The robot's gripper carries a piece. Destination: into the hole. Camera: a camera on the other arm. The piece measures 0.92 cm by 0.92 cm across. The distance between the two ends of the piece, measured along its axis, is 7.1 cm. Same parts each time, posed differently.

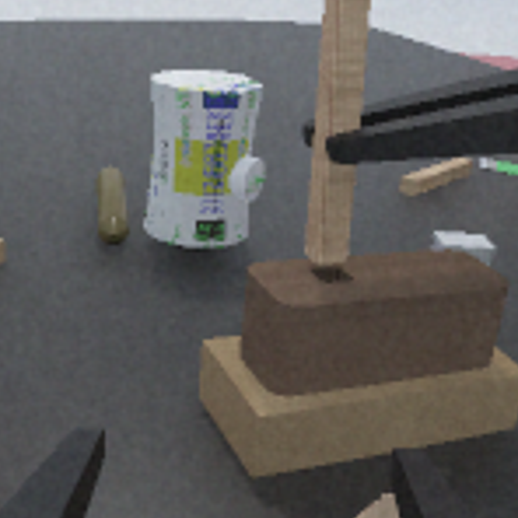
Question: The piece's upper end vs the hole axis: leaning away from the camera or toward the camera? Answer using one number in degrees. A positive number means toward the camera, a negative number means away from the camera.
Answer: 1

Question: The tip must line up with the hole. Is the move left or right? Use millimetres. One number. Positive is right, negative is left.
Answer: 2

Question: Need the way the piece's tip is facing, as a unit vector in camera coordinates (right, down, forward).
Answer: [-0.05, 0.88, 0.47]

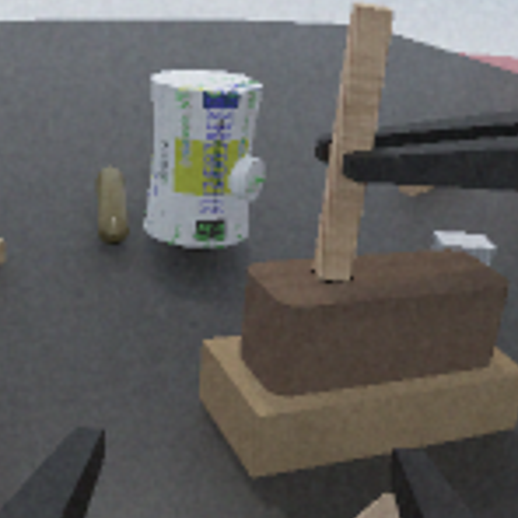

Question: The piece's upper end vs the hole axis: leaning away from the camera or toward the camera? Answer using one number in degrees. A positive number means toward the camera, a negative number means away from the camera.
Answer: 1

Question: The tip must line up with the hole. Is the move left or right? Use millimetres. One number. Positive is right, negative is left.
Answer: 0

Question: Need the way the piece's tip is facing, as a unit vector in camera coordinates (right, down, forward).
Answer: [-0.11, 0.88, 0.47]

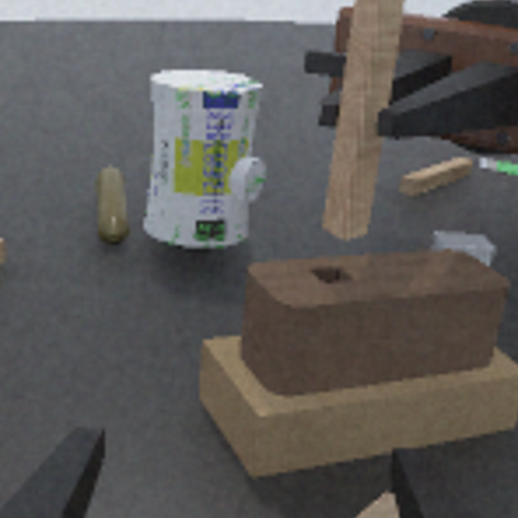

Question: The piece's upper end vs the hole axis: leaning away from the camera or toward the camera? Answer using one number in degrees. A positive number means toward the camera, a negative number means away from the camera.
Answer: 5

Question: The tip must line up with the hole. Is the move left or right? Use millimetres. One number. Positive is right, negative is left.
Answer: -2

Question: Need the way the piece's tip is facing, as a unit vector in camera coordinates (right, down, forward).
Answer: [-0.10, 0.84, 0.54]

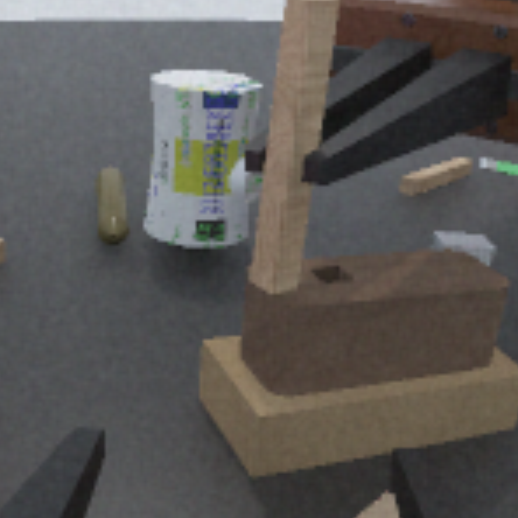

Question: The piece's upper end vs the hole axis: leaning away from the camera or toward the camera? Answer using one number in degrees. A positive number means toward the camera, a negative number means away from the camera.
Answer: 3

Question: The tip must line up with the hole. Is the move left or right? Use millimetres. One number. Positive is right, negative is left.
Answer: 14

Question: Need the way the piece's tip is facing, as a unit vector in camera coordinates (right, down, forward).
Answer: [-0.11, 0.86, 0.50]

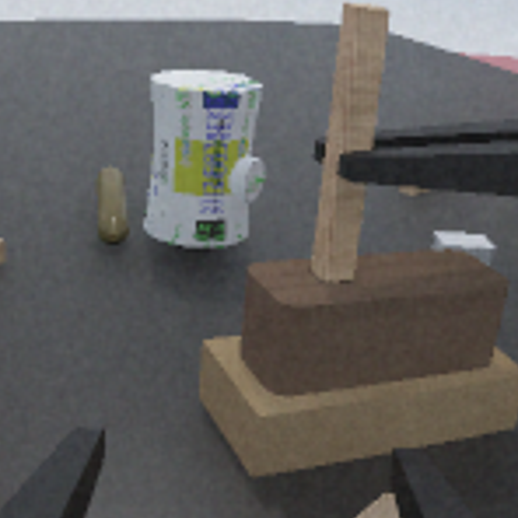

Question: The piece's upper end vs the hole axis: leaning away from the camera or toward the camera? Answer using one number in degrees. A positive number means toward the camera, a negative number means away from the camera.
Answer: 0

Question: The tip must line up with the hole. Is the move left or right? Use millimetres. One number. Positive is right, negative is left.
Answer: 0

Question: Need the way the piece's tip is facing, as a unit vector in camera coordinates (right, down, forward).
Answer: [-0.09, 0.88, 0.46]

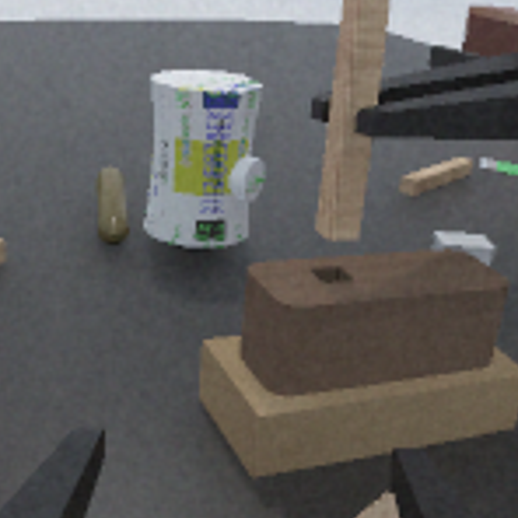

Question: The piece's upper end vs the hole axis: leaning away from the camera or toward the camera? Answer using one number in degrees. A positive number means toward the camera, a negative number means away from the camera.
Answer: 0

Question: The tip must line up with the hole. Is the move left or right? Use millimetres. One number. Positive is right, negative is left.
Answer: 0

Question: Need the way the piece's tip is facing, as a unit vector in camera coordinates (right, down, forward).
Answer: [-0.09, 0.89, 0.46]

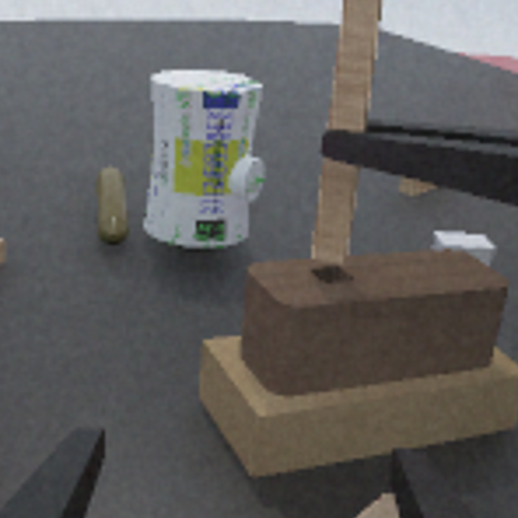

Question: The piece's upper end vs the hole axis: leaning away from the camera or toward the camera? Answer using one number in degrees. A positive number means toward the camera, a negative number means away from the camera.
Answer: 1

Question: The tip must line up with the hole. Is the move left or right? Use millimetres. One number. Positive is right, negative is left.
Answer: 1

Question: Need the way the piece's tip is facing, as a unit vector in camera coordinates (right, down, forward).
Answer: [-0.09, 0.88, 0.47]

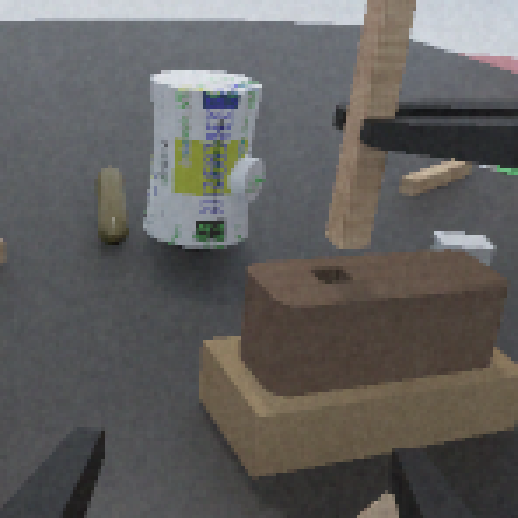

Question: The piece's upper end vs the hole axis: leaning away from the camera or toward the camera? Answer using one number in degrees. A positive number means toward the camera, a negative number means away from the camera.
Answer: 4

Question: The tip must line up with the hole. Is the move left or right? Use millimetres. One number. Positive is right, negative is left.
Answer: -3

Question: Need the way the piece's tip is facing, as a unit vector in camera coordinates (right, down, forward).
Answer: [-0.13, 0.84, 0.53]
